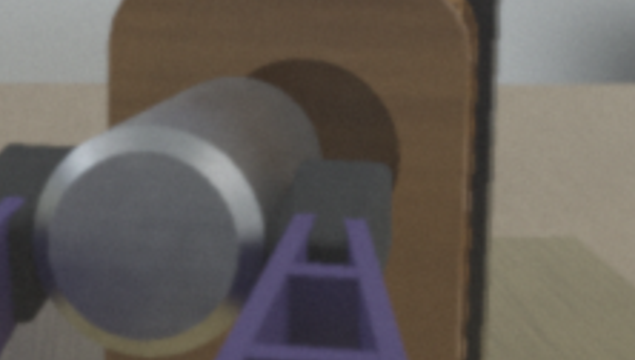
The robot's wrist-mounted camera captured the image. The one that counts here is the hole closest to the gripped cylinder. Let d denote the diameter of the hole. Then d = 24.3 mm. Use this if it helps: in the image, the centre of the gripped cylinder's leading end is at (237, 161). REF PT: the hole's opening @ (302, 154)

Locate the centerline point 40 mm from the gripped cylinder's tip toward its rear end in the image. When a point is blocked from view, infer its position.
(167, 224)
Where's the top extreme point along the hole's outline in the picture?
(302, 58)
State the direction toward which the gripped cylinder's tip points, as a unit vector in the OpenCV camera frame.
[0.06, -0.06, 1.00]
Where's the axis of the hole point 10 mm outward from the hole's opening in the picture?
(288, 171)
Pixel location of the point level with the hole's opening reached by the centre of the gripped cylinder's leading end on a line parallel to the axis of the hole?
(243, 155)
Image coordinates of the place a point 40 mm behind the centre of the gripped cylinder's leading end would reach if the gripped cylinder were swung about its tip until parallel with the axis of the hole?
(149, 245)
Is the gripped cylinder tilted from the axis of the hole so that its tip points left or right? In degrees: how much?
Left, 3°
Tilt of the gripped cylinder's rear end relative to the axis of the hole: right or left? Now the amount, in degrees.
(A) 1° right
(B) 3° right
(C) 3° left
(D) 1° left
B
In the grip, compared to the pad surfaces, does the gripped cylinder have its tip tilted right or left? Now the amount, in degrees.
Left, 2°
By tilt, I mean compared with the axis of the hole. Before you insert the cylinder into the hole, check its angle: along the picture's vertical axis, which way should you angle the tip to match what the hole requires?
Up
